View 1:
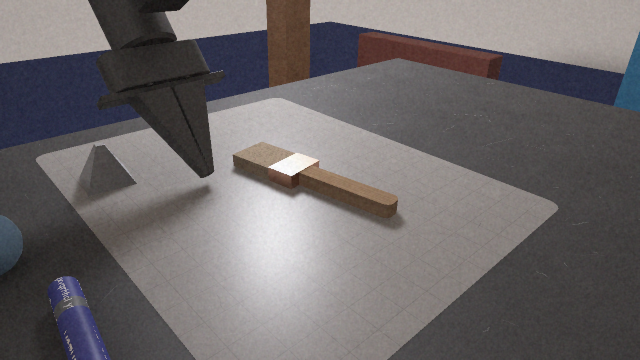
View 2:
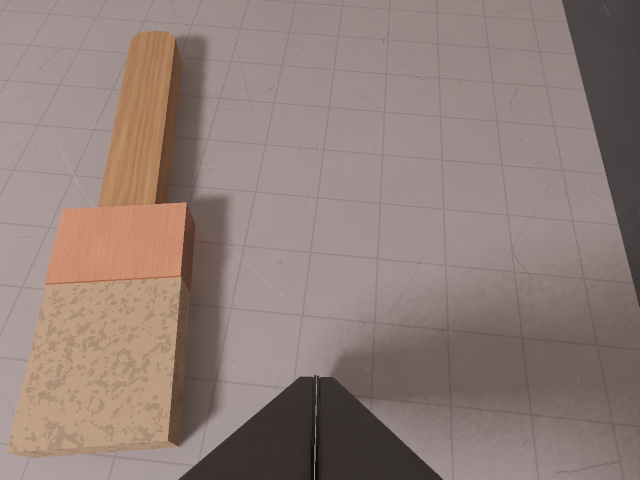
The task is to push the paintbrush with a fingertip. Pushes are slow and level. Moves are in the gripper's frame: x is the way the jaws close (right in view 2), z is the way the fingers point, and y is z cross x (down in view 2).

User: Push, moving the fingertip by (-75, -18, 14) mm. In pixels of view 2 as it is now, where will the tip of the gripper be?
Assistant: (61, 308)

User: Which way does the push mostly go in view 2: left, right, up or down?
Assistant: left

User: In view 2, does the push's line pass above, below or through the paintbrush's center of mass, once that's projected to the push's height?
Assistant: Below it

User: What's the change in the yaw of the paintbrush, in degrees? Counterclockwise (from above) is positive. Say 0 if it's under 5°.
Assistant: -26

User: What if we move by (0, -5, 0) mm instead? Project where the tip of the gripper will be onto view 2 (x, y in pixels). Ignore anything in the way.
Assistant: (315, 378)
